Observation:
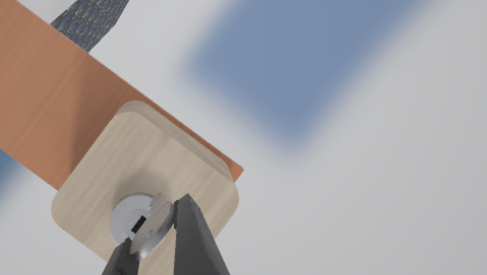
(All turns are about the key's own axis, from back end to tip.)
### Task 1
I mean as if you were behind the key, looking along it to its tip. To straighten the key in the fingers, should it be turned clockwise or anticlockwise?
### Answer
Clockwise
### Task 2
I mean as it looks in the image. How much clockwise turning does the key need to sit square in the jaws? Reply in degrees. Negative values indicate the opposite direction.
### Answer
10
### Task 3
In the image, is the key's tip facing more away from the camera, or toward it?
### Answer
Away
